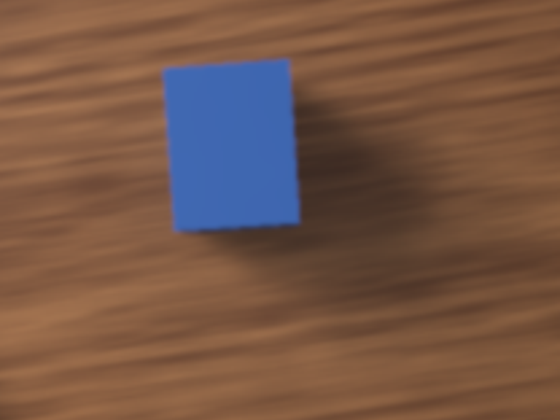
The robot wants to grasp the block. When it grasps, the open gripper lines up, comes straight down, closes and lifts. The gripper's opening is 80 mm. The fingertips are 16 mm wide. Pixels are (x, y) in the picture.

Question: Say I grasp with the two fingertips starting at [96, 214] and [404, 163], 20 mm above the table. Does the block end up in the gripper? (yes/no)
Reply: yes
